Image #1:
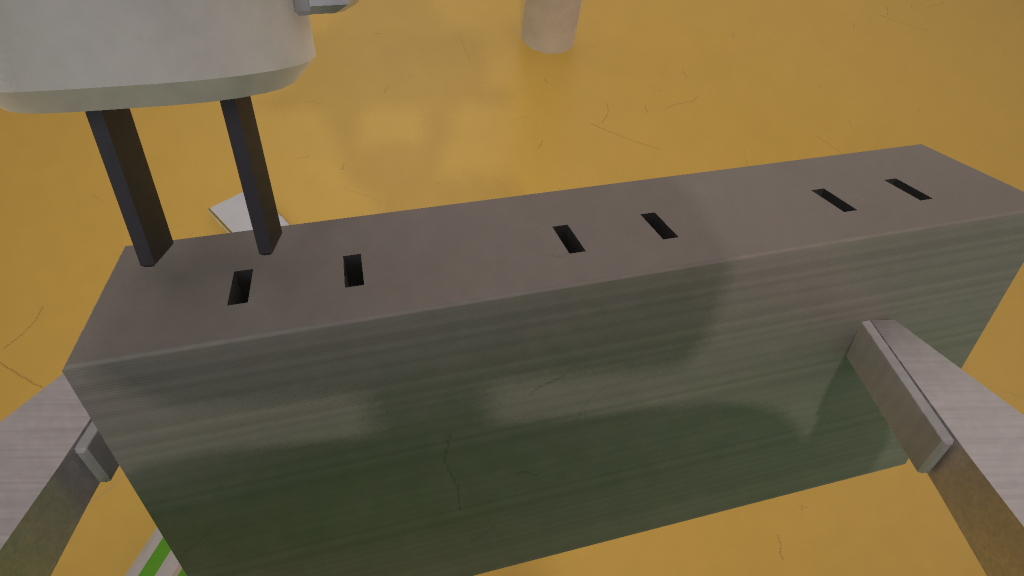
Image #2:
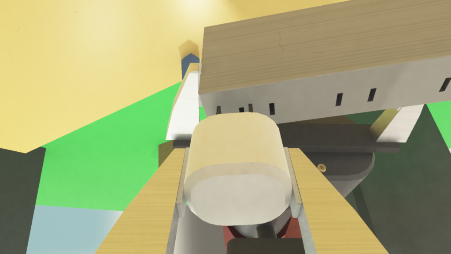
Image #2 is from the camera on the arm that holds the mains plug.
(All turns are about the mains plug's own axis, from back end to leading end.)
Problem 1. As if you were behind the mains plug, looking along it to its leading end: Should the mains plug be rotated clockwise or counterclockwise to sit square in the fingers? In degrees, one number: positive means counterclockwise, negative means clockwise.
-5
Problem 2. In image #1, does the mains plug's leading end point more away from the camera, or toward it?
away
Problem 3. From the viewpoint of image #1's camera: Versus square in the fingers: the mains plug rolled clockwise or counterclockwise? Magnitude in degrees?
counterclockwise, 5 degrees
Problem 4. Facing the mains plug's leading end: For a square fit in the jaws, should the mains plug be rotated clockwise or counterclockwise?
counterclockwise
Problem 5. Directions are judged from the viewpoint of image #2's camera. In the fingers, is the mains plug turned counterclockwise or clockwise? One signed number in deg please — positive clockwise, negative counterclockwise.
-5
